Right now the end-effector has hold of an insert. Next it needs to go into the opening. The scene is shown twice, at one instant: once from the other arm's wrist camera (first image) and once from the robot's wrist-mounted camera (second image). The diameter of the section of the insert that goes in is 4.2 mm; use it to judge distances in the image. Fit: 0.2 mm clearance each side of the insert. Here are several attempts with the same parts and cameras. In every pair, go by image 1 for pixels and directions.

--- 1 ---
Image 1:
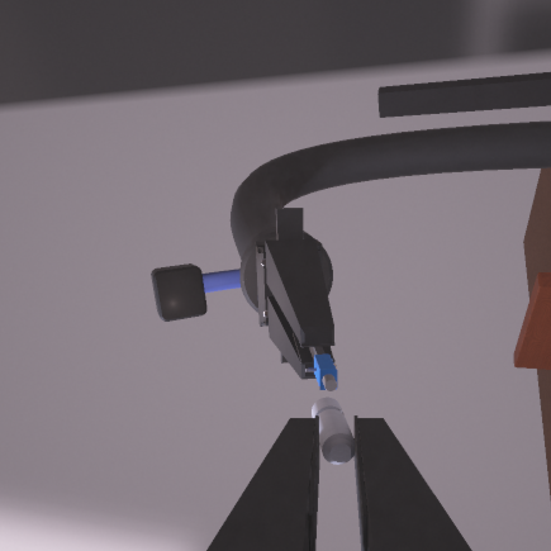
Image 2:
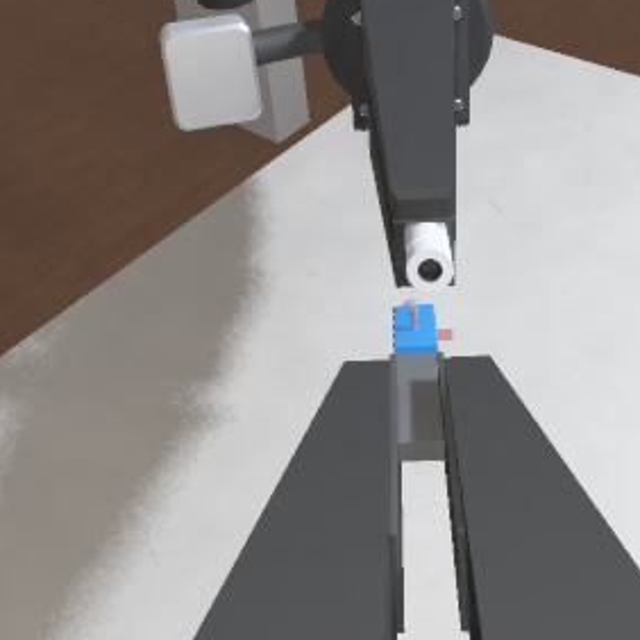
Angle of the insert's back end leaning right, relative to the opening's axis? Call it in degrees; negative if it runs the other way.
0.0

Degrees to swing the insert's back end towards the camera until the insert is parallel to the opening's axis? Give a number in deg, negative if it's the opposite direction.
0.0

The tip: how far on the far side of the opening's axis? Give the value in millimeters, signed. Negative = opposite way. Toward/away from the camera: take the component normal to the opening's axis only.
-2.5
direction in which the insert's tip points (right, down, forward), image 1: [0.10, 0.26, -0.96]

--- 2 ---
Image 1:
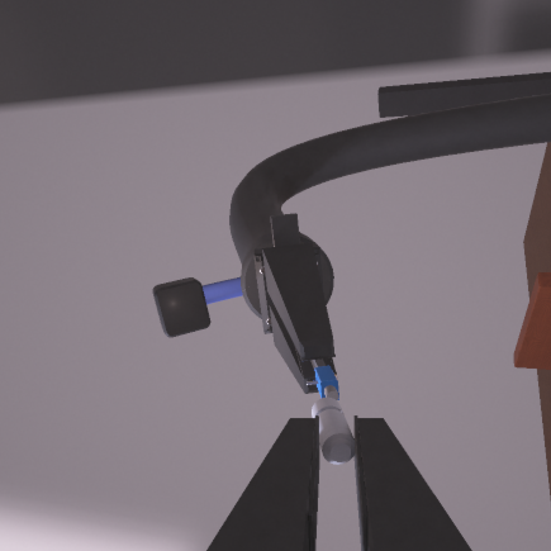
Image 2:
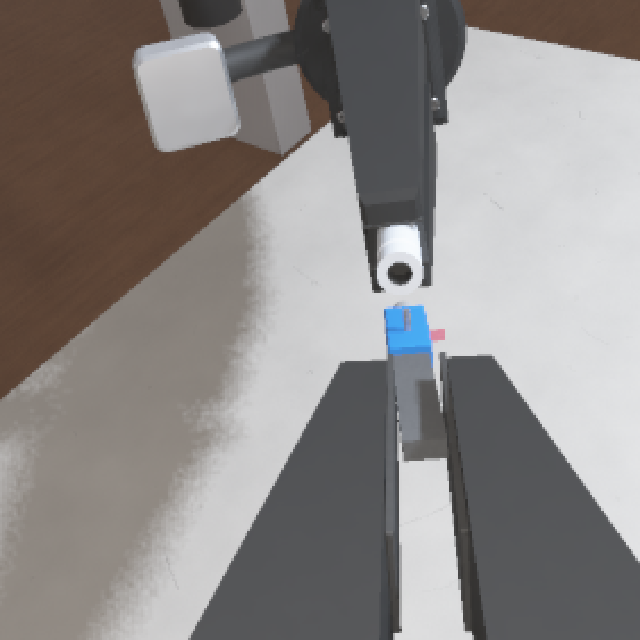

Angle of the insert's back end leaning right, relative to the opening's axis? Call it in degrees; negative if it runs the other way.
-1.0

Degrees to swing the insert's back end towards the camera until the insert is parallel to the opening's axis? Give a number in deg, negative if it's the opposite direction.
2.2
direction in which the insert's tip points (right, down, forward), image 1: [0.11, 0.21, -0.97]

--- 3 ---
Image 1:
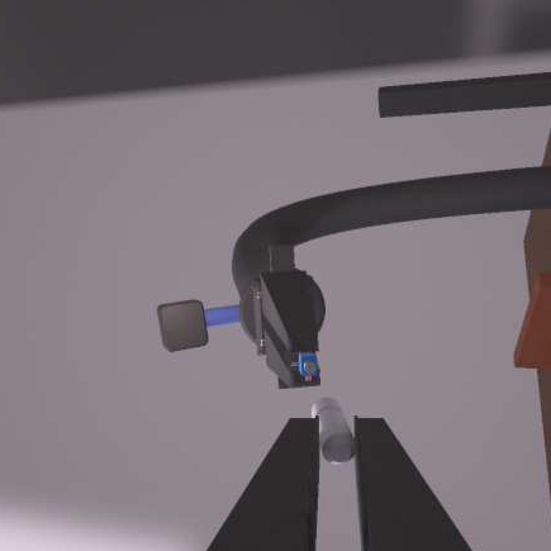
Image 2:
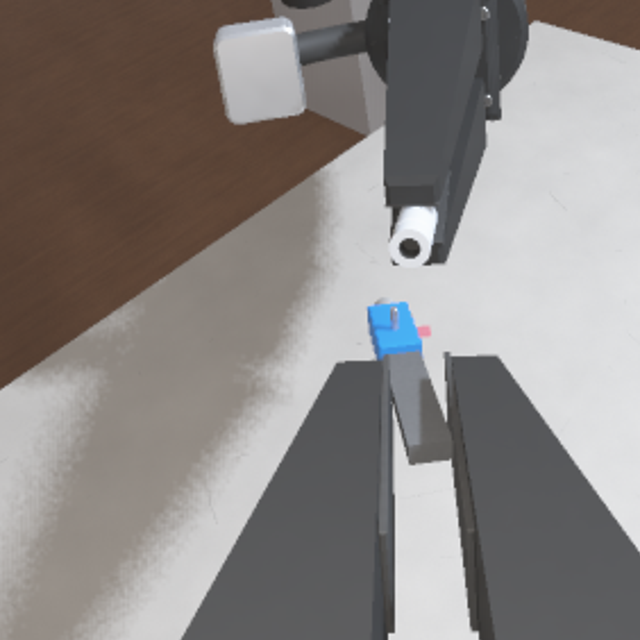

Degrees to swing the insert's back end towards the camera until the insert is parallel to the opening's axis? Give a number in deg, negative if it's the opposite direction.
14.9

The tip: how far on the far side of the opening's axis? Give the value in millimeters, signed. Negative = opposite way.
-1.7
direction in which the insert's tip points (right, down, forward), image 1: [0.06, 0.00, -1.00]

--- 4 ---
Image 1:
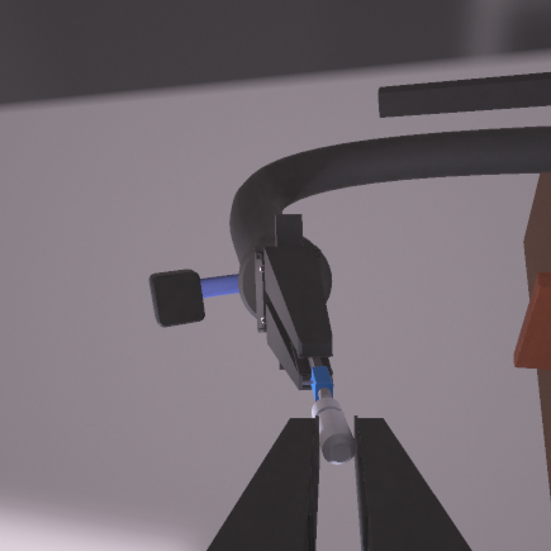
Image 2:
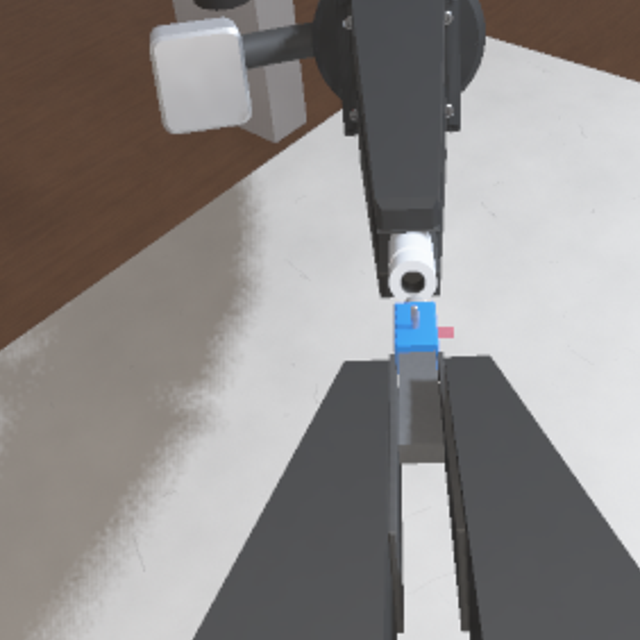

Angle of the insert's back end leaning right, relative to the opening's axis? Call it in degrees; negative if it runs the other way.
1.4

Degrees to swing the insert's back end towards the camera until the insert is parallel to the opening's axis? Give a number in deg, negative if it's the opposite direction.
0.1

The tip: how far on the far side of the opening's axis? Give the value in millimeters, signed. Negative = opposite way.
0.5
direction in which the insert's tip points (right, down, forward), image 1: [0.08, 0.26, -0.96]
